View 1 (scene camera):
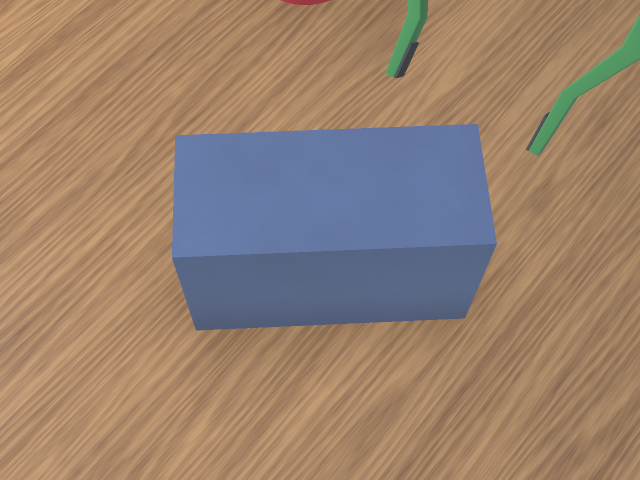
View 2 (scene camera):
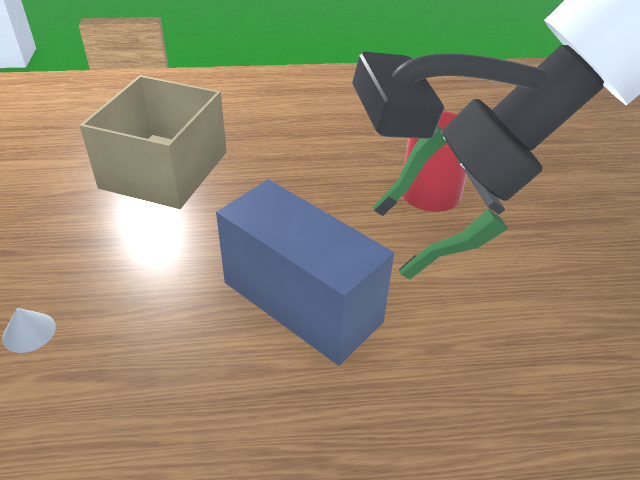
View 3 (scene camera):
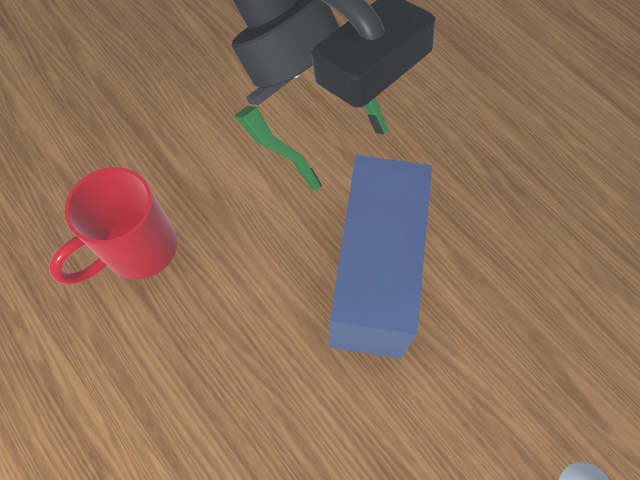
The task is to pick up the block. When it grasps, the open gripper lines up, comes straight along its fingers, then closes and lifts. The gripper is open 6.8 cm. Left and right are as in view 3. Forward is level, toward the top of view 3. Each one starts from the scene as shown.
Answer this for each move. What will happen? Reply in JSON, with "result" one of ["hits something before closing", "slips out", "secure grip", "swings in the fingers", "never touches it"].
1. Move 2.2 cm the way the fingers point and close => {"result": "slips out"}
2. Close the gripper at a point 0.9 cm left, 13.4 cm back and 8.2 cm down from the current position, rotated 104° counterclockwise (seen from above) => {"result": "slips out"}
